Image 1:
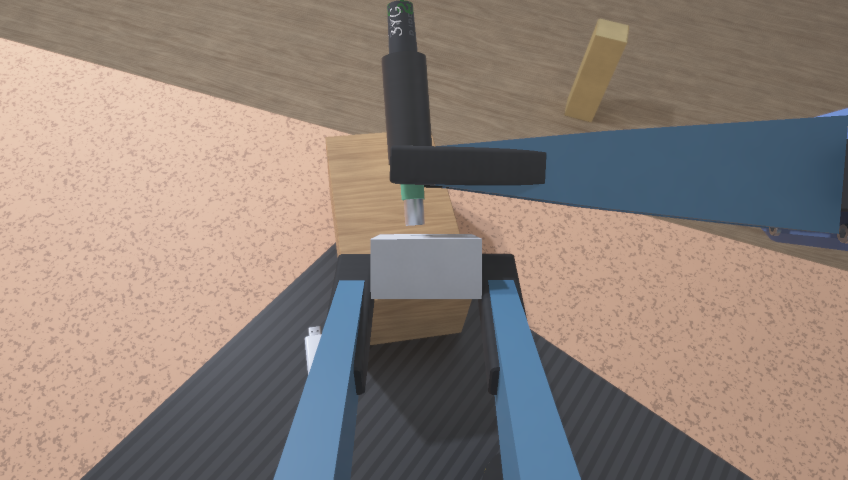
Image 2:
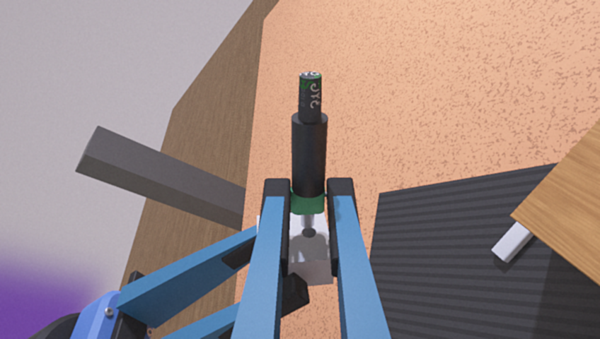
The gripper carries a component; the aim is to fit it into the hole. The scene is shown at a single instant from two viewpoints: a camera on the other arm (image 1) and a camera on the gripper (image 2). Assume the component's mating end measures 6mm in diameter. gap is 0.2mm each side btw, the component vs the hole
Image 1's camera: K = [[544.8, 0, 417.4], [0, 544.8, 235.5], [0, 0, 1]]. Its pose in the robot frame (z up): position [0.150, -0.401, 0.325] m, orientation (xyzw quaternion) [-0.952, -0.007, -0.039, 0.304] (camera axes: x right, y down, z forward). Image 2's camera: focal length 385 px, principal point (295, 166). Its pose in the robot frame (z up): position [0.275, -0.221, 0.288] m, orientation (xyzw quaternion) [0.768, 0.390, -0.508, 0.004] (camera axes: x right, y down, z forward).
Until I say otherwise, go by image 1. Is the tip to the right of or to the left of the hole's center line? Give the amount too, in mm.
1.9 mm left
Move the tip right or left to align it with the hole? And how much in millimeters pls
1.9 mm right
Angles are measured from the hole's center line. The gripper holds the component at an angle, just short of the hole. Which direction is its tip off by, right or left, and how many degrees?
Right, 4 degrees
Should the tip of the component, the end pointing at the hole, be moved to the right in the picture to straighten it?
No
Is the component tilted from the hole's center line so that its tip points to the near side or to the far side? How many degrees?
1° to the near side
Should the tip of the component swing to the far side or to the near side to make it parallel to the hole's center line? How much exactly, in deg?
1° to the far side
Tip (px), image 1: (415, 225)
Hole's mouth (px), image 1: (421, 235)
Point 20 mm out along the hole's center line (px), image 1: (421, 169)
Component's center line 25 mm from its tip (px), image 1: (409, 143)
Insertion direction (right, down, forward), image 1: [0.00, 1.00, 0.04]
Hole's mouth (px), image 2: (309, 232)
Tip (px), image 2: (307, 224)
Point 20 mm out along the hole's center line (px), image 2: (309, 197)
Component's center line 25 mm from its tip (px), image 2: (308, 175)
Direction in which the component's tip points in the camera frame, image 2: [0.00, 0.85, 0.52]
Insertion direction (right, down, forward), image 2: [0.02, 0.81, 0.58]
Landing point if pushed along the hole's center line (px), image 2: (307, 229)
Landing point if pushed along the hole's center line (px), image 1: (415, 235)
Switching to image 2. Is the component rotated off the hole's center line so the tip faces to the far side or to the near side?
Near side
